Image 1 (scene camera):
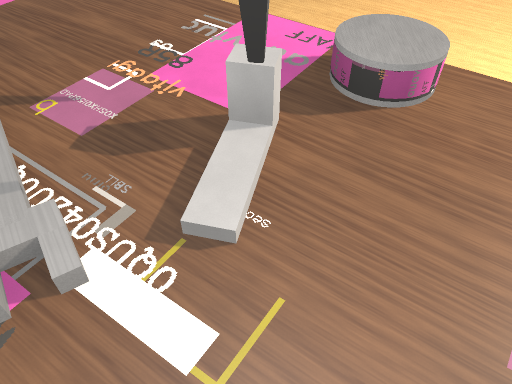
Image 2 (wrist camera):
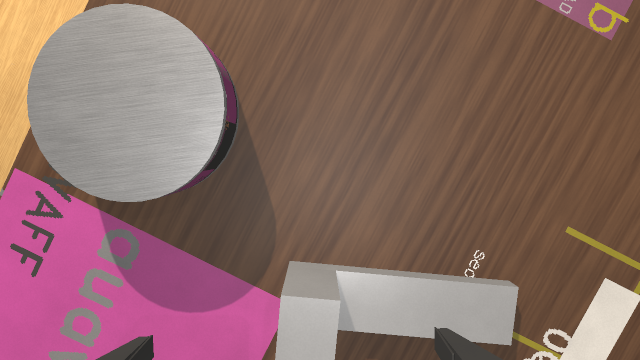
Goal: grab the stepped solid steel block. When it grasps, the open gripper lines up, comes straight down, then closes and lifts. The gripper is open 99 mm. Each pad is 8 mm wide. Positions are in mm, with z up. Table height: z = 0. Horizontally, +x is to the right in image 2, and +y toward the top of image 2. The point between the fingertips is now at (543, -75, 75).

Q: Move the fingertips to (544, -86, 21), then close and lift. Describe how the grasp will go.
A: It's held firmly, and lifts cleanly.

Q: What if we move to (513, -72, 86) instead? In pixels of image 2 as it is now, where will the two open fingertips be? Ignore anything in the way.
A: (50, 351) and (354, 343)

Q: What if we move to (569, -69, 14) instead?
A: (254, 276) and (453, 271)
